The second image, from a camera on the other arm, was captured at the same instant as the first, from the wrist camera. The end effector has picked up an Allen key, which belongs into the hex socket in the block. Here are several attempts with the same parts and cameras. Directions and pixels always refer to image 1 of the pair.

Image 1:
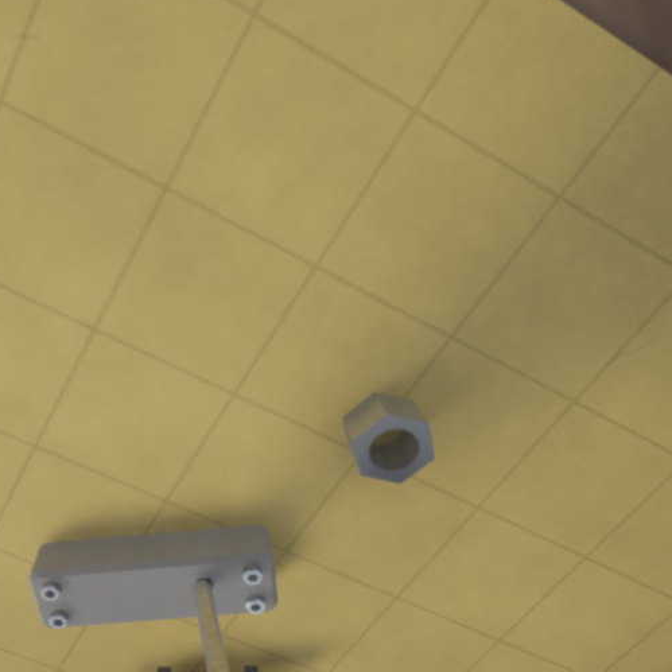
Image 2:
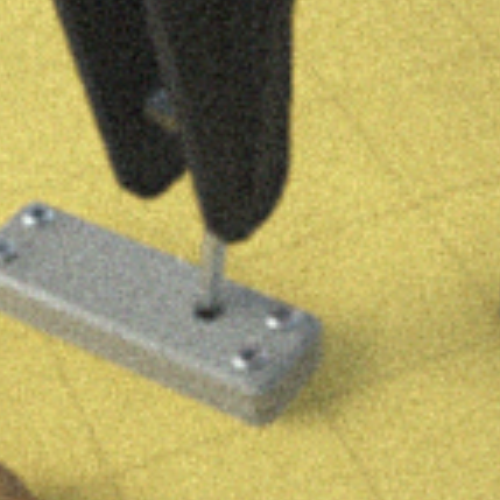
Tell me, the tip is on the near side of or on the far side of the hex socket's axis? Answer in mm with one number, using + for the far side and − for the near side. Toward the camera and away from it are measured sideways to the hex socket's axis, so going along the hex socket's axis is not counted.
-1.2

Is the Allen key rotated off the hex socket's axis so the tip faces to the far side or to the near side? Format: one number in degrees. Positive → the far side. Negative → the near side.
1
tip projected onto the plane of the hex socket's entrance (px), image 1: (201, 583)

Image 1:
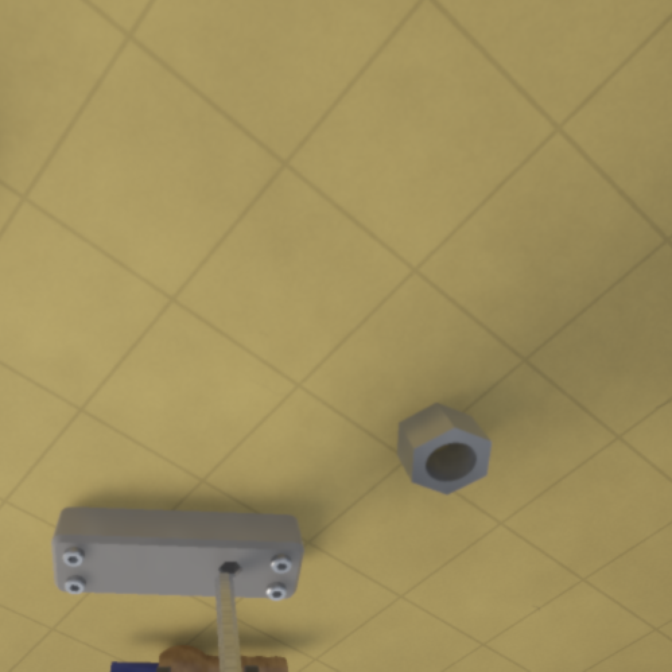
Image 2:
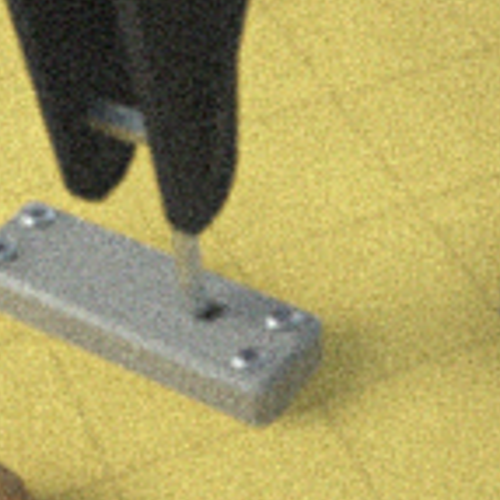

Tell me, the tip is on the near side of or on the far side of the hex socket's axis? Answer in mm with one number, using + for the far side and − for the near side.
1.1

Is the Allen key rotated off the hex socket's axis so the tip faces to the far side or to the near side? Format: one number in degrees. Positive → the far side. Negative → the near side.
-3
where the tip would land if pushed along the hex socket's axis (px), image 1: (223, 572)

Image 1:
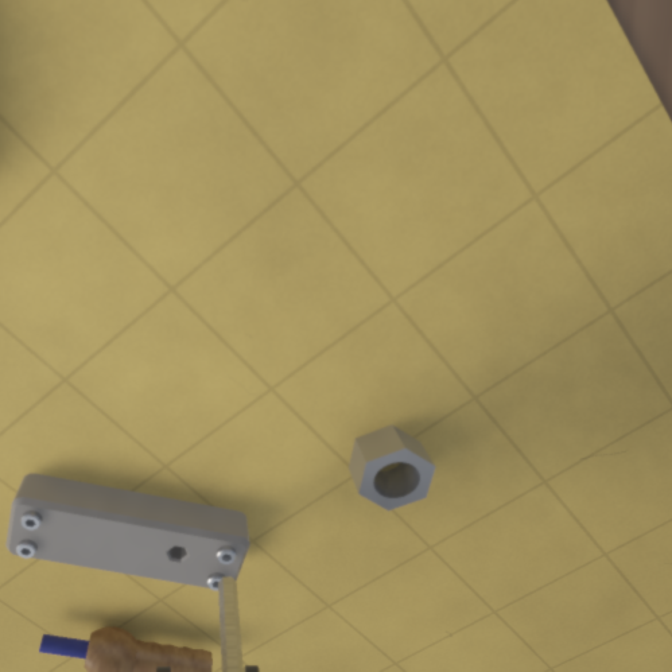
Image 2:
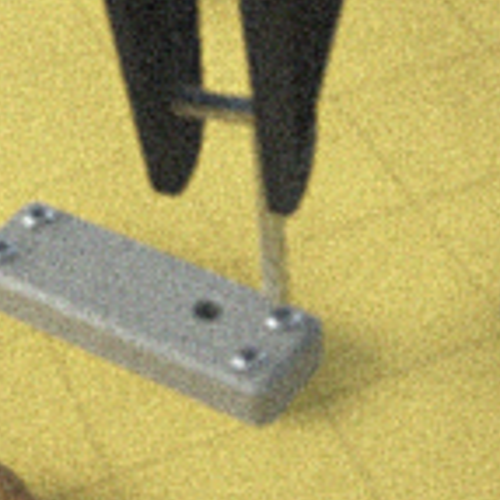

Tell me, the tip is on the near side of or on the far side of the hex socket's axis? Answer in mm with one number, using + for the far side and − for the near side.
0.9

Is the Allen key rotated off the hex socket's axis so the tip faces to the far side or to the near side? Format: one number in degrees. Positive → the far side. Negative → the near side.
0
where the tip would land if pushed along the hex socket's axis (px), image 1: (225, 556)
